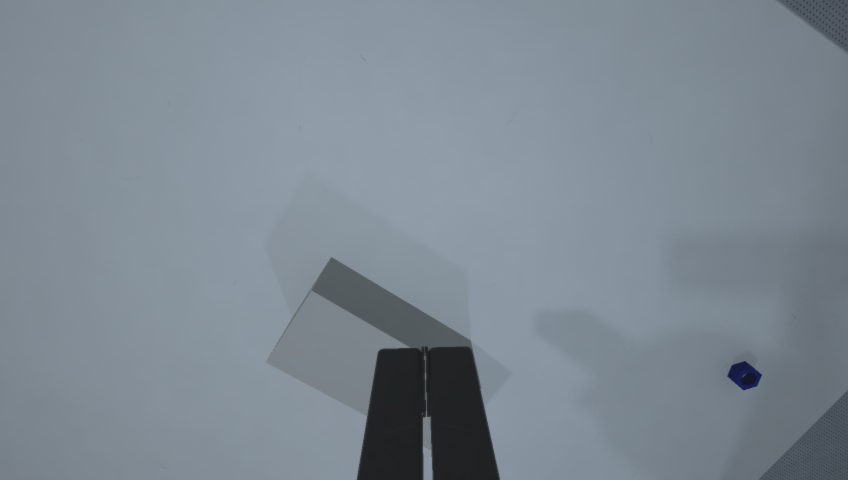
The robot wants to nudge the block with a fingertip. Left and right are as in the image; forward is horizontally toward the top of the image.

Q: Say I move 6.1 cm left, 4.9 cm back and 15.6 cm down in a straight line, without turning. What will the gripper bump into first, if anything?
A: The block
